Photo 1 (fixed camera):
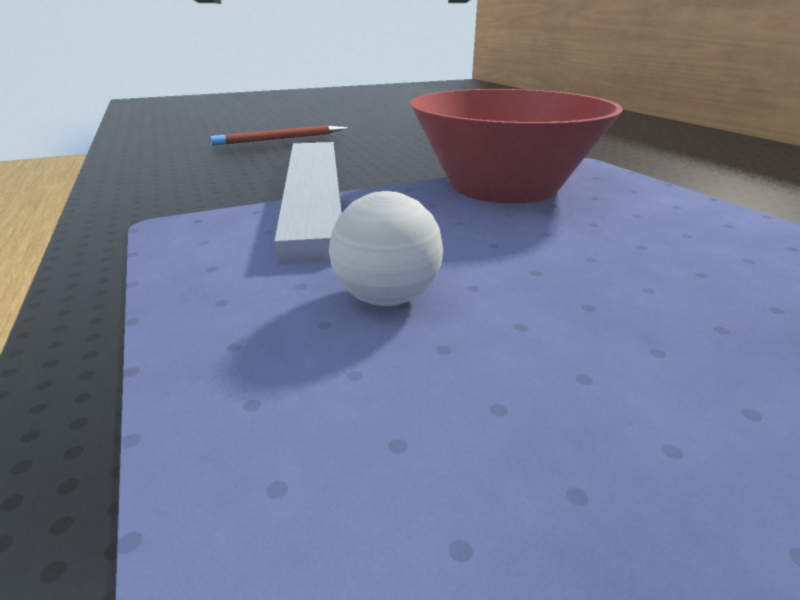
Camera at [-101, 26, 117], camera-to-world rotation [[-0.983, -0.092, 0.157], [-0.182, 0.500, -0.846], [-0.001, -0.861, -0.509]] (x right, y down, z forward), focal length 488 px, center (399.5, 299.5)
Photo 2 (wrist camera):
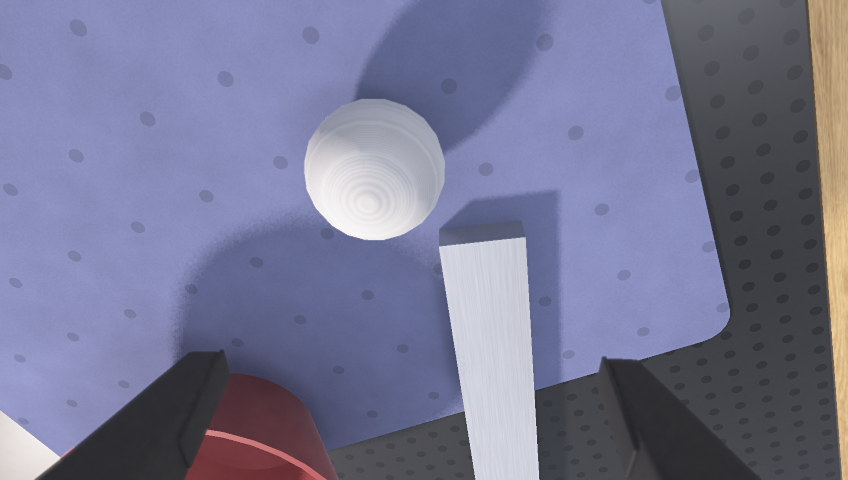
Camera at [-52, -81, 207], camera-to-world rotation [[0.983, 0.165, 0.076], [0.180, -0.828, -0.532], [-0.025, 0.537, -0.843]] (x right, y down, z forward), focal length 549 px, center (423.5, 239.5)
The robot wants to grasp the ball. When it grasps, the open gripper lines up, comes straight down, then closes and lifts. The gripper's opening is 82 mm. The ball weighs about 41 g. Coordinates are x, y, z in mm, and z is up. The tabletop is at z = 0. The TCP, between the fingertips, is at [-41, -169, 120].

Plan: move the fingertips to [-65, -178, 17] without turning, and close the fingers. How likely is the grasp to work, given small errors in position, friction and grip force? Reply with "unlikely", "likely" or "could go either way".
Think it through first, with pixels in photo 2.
Open fingertips: [250, 176] and [463, 178]
Their height above the table: 17 mm
Way in: clear.
The fingers overlap it by 33 mm from their tips.
Width at the pads: 50 mm
Once gripped, the pads press on it about 10° from head-on.
Weight: about 41 g
Center of mass: [375, 170], 7 mm horizontally from the middle of where it's gripped
The pads can hold that.
Answer: likely
